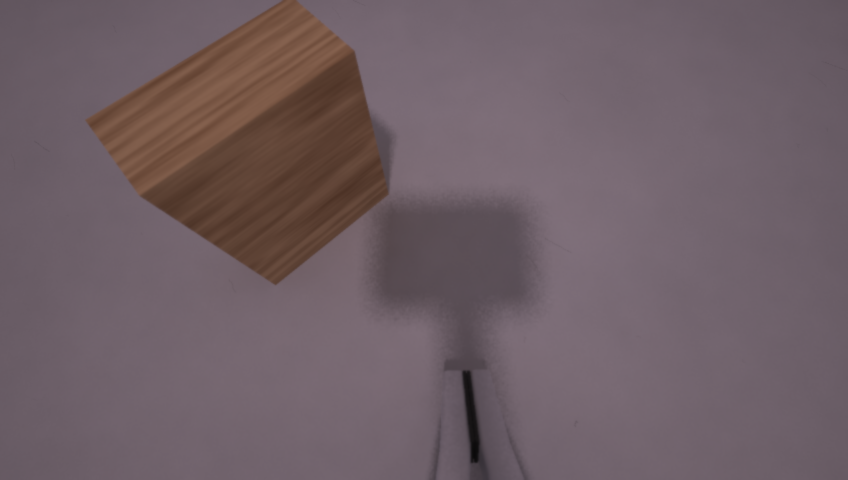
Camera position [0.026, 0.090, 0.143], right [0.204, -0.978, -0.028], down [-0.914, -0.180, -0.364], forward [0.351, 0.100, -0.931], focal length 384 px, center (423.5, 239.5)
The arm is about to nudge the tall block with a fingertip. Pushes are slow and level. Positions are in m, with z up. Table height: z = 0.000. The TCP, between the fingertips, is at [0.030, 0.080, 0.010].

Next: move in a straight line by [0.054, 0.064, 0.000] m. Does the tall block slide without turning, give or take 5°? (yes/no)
no

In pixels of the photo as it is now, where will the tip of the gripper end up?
[325, 201]
